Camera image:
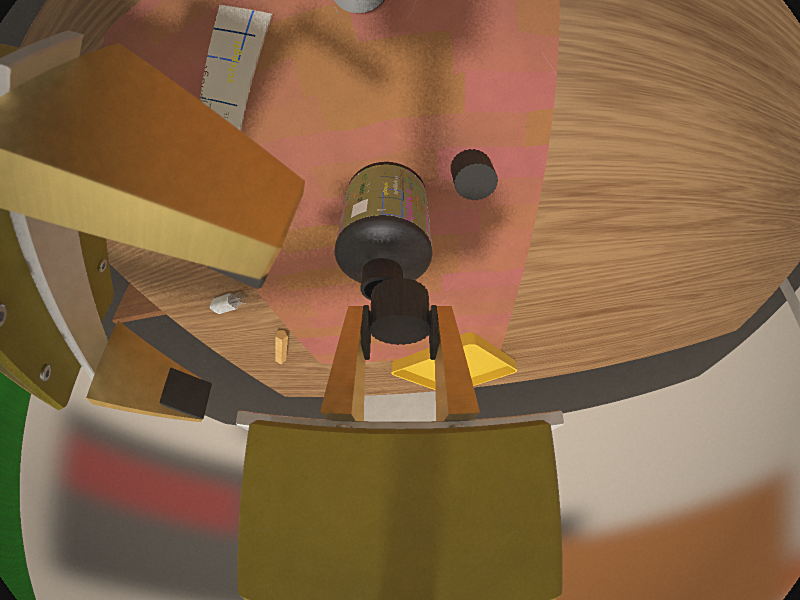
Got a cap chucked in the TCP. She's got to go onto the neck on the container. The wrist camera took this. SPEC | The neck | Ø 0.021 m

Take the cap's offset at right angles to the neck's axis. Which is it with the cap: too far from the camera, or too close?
Too close to the camera, 6.4 mm.

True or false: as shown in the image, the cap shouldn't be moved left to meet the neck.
False

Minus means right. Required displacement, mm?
8.8 mm

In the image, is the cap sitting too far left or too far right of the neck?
Right
